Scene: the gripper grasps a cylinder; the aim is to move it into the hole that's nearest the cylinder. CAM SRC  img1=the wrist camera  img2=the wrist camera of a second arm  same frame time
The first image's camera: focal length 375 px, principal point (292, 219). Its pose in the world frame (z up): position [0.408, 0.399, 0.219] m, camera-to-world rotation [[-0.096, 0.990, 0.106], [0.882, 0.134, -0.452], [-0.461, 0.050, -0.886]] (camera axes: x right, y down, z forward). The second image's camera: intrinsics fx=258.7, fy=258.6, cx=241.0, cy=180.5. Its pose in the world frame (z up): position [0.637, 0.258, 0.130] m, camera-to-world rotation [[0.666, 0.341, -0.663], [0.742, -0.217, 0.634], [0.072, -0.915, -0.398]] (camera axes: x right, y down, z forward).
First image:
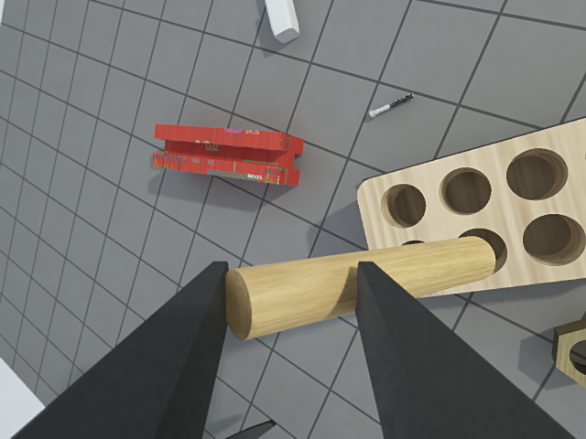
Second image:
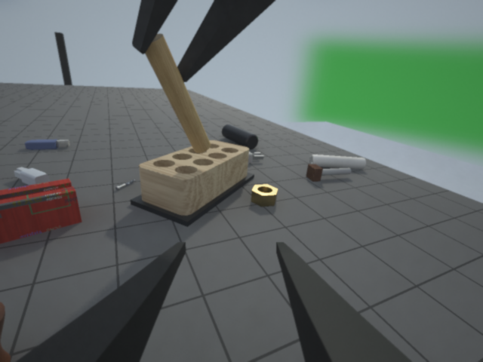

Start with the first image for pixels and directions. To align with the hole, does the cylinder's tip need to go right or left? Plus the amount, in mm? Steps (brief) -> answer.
Tip at (473, 258), hole at (479, 252)
Gap along the axis ≈ 16.2 mm
Pushed straight in, it lands at (474, 253)
Its miss has a component of 4.7 px left
Scale that way ≈ 2.6 px/mm
Offset = 4.7 / 2.6 = 1.8 mm
Final answer: right, 1.8 mm
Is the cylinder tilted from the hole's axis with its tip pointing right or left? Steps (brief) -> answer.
Tip at (473, 258)
50 mm back along its center line: (382, 275)
If it were straight, that would be at (467, 284)
The difference has a component of 87.6 px left
At about 3.54 px/mm, that's 87.6 / 3.54 = 24.7 mm
Its back end leans asin(24.7 / 50) = 30° that way, so its tip points right
Final answer: right
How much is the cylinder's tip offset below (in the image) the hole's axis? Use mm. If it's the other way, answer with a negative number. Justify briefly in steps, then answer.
Tip at (473, 258), hole at (479, 252)
Gap along the axis ≈ 16.2 mm
Pushed straight in, it lands at (474, 253)
Its miss has a component of 1.0 px down in the image
Scale that way ≈ 2.31 px/mm
Offset = 1.0 / 2.31 = 0.4 mm
Final answer: 0.4
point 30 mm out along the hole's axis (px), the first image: (477, 262)
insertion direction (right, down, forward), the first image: [0.46, -0.05, 0.89]
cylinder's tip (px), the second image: (202, 146)
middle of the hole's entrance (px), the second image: (203, 162)
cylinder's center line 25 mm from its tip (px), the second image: (192, 126)
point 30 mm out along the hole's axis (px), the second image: (203, 132)
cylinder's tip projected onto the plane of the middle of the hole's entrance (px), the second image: (202, 162)
